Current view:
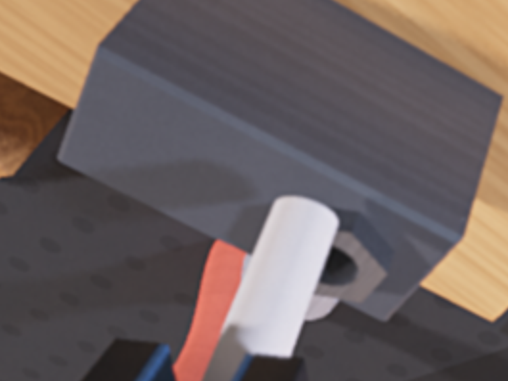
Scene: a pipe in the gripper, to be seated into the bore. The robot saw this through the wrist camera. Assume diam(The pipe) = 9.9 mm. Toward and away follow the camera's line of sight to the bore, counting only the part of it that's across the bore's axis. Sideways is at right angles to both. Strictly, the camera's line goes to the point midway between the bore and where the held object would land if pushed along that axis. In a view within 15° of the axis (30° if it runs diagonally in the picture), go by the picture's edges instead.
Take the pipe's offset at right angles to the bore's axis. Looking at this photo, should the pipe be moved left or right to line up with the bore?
It should be moved right.
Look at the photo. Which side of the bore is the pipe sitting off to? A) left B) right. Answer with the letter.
A
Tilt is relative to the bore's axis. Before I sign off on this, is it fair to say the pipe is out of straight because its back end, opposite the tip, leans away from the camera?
Yes
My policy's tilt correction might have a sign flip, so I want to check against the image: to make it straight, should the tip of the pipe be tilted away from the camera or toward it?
The tip should be tilted away from the camera.
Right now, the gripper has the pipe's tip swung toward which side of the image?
Left
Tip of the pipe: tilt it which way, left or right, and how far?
3° to the right
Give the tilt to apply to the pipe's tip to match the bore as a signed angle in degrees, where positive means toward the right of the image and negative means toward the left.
+3°
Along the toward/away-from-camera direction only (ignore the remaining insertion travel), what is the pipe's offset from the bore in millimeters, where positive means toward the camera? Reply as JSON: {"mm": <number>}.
{"mm": 15.4}
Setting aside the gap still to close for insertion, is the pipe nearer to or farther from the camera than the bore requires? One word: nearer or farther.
nearer
